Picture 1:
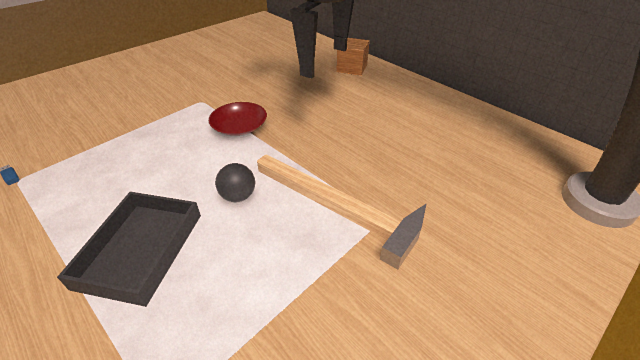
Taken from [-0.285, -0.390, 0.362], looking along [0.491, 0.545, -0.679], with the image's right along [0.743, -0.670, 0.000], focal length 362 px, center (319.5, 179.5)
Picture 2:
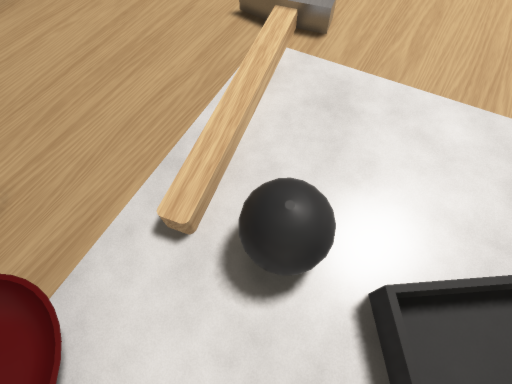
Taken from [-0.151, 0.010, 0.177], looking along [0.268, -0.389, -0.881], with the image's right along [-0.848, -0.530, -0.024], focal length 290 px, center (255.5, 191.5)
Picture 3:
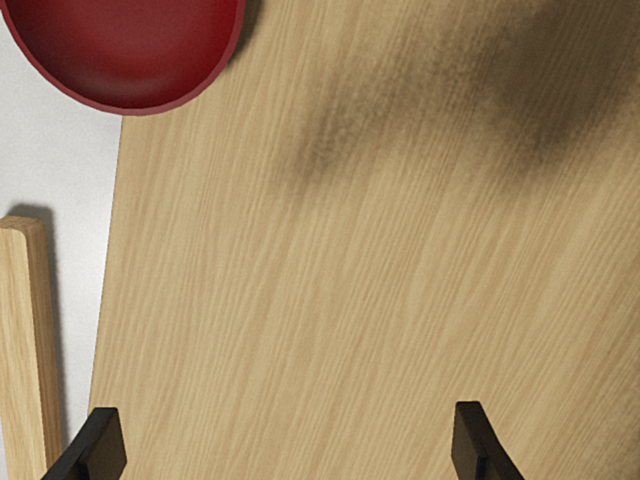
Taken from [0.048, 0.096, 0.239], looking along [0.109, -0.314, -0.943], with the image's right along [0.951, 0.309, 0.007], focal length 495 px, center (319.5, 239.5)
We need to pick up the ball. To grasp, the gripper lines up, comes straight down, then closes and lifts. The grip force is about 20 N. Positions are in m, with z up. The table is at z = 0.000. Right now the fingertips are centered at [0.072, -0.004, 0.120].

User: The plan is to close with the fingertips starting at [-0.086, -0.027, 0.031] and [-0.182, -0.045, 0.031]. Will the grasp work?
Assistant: Yes.
